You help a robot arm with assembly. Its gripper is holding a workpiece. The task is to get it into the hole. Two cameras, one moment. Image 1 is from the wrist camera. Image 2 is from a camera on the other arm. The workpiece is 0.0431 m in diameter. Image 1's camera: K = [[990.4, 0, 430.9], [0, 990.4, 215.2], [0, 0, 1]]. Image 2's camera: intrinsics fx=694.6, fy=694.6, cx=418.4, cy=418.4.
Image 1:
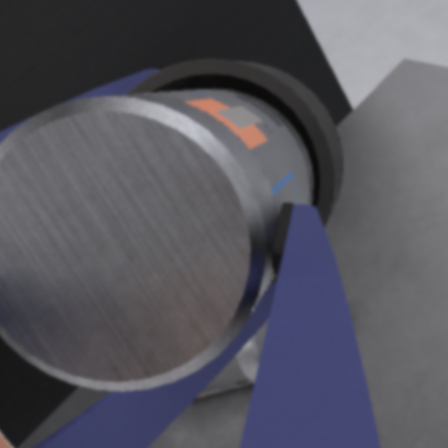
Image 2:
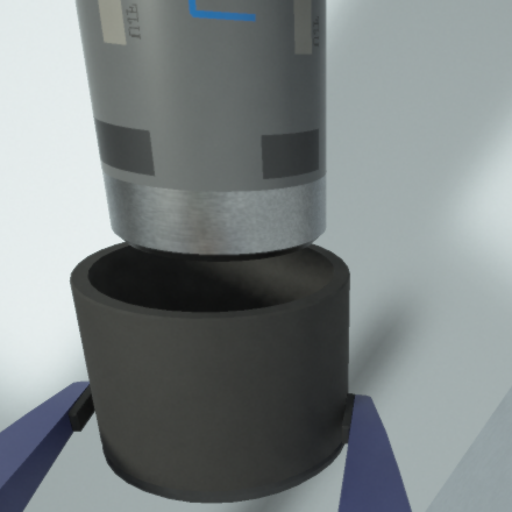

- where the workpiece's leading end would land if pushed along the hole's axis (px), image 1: (225, 180)
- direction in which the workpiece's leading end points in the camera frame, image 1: [-0.04, -0.14, 0.99]
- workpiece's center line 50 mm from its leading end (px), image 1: (171, 212)
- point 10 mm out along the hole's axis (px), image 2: (212, 220)
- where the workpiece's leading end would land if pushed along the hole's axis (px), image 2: (225, 265)

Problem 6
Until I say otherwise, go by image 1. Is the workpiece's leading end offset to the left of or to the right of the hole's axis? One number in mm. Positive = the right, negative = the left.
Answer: 2.6

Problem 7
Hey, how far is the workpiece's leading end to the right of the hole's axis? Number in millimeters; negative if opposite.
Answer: 2.6
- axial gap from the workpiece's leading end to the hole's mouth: 7.1 mm
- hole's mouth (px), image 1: (214, 180)

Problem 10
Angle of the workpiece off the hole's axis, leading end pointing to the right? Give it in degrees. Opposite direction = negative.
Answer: 0
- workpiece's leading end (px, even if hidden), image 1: (220, 183)
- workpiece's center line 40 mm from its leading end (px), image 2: (206, 12)
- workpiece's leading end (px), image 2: (223, 232)
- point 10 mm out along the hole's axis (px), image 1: (206, 184)
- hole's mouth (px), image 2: (216, 267)

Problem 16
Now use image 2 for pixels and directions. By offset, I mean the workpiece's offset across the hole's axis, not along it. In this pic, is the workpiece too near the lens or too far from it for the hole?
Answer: Too far
